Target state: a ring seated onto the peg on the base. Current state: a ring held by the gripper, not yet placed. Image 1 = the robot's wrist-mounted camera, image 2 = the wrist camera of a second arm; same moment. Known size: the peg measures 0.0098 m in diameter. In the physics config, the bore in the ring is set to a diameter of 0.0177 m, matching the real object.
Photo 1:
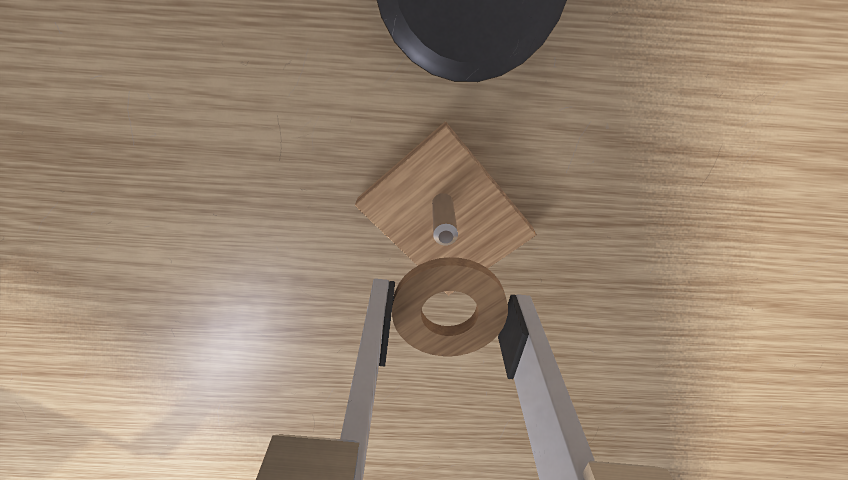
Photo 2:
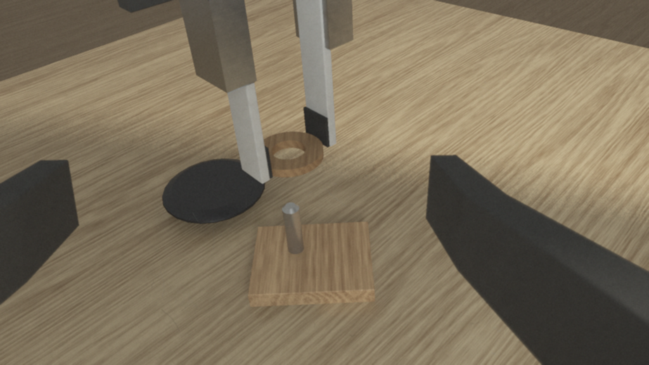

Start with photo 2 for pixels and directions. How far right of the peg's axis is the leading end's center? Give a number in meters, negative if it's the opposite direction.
0.0030
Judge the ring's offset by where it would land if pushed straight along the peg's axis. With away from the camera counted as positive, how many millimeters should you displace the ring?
4.2 mm
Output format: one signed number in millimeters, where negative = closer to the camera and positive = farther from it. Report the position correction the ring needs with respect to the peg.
4.2
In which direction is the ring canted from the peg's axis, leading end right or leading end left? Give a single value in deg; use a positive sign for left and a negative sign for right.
0
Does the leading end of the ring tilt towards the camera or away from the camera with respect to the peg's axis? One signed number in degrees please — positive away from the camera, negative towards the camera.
0
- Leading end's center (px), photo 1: (448, 304)
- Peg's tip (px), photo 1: (445, 237)
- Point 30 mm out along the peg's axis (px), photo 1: (450, 281)
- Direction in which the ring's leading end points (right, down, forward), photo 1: [-0.01, -0.48, 0.88]
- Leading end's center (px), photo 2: (289, 157)
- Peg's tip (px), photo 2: (290, 205)
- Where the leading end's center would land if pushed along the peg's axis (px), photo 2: (296, 209)
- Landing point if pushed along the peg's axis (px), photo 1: (444, 248)
